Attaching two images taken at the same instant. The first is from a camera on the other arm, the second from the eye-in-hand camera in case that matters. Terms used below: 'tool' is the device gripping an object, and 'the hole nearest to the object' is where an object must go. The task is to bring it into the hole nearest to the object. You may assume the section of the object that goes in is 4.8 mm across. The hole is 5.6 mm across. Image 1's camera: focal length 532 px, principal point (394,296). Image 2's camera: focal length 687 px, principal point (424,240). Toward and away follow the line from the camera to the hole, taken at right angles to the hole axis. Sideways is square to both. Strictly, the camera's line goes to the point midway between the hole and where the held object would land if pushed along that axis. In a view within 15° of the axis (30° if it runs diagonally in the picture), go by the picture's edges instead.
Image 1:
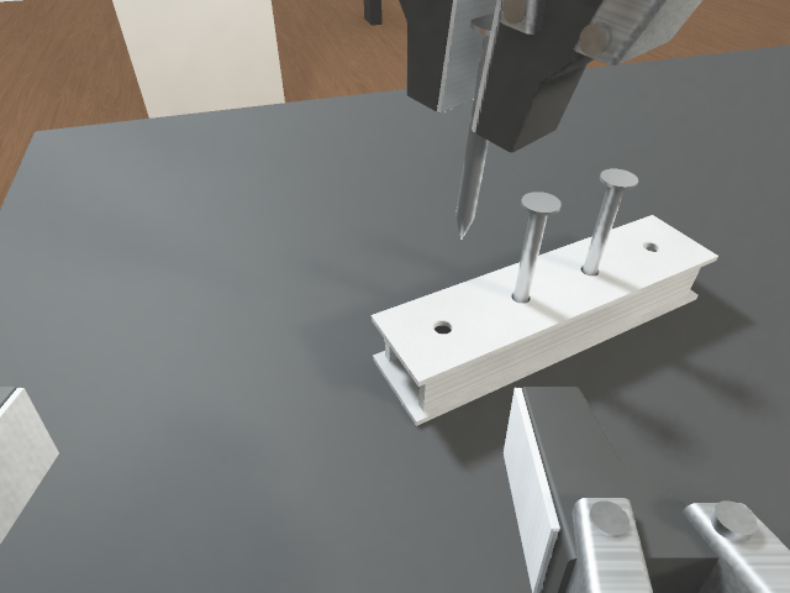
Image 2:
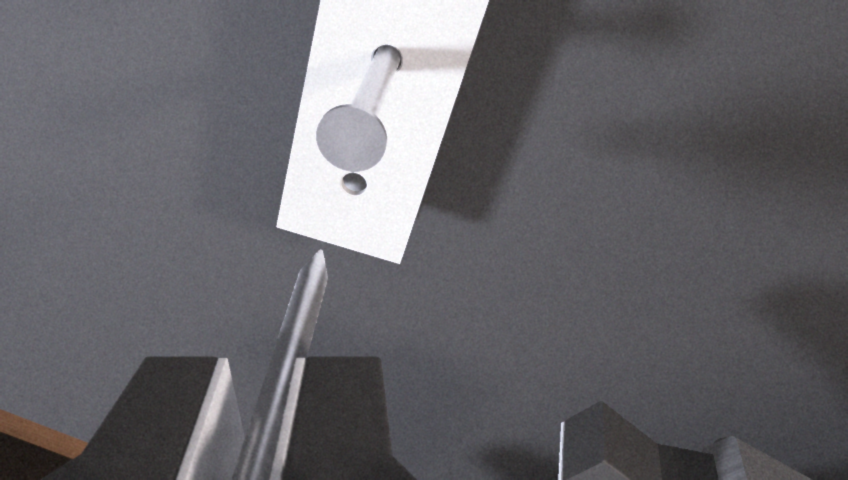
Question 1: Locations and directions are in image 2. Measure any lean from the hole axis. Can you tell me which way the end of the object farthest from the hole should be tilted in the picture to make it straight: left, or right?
Left
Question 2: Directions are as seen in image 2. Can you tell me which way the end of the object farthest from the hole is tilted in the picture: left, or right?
Right
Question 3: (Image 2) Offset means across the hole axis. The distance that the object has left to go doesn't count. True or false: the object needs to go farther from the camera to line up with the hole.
True
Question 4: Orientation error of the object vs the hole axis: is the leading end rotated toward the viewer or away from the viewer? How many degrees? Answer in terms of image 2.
Away, 1°
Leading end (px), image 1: (461,238)
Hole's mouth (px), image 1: (443,326)
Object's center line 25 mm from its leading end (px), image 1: (475,152)
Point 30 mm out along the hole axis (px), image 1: (450,245)
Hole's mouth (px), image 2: (353,184)
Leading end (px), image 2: (320,251)
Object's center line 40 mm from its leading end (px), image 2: (266,433)
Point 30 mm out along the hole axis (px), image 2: (321,268)
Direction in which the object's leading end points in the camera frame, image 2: [0.05, -0.56, 0.83]
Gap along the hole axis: 30 mm
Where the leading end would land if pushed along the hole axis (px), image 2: (354,168)
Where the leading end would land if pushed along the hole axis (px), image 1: (452,321)
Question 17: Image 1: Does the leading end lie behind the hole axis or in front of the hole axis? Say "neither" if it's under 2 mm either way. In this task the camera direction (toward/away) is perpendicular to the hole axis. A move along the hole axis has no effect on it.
Behind
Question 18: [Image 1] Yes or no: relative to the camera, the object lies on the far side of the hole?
Yes
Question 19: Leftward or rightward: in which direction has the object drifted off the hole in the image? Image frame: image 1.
Rightward
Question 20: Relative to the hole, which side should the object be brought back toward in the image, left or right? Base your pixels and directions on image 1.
Left
